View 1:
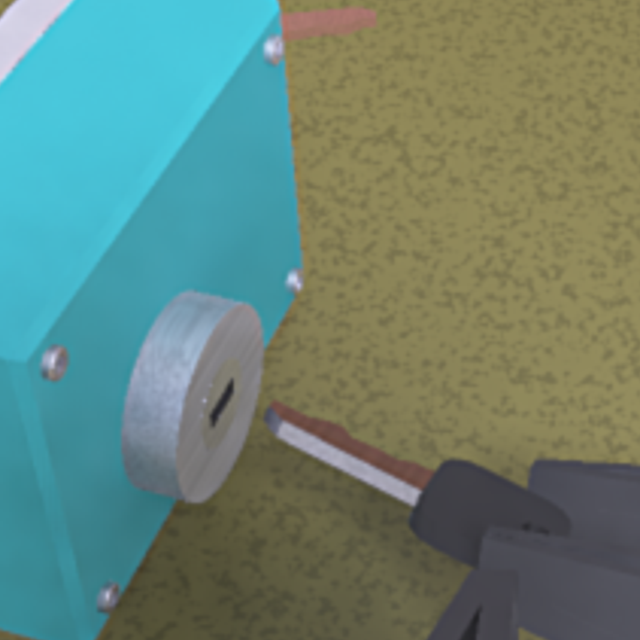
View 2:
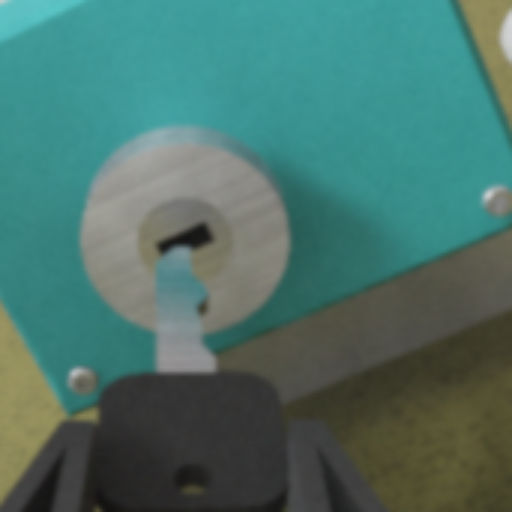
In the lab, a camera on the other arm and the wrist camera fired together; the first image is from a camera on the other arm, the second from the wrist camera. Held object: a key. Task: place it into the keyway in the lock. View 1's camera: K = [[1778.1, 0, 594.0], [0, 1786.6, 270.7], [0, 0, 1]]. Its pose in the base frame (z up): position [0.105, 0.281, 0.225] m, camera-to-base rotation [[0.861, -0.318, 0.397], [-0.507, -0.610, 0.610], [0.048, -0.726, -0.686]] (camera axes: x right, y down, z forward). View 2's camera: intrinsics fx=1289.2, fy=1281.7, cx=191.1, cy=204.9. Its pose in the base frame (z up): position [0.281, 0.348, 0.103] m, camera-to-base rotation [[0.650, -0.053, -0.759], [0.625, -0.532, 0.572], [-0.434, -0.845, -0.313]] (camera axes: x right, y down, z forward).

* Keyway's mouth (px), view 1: (221, 403)
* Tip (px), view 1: (268, 409)
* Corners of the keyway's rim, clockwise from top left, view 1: (232, 375), (234, 391), (211, 430), (209, 414)
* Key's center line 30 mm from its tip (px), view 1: (469, 511)
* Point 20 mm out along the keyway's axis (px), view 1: (361, 438)
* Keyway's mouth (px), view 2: (185, 242)
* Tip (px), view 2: (181, 255)
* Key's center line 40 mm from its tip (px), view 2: (192, 495)
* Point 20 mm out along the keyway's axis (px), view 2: (184, 305)
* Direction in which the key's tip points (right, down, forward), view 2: [-0.03, -0.58, 0.82]
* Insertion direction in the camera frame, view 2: [0.00, -0.35, 0.94]
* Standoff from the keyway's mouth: 0.68 cm
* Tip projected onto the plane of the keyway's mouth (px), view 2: (182, 235)
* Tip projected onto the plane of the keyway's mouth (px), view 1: (221, 397)

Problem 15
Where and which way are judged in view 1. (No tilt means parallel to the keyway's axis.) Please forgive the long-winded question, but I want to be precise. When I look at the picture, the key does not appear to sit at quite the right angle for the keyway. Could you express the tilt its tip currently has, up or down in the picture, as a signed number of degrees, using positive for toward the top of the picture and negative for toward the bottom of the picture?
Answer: +13°

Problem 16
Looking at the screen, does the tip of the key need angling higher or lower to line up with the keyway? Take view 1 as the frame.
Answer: Lower

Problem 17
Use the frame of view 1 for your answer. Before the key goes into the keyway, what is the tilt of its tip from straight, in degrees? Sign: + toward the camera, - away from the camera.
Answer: +8°

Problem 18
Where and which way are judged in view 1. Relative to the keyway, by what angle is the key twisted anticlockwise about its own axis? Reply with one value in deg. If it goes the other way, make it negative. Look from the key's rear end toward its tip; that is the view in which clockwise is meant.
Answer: -26

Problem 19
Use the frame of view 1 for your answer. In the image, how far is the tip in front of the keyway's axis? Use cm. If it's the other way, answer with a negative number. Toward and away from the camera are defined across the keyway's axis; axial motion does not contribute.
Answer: 0.08

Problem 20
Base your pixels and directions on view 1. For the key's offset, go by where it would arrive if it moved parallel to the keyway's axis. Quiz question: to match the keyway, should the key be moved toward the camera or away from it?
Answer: Away from it

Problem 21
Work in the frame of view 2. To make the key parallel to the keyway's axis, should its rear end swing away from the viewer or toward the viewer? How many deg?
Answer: Toward, 15°

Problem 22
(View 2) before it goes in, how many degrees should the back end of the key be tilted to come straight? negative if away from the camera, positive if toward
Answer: +15°
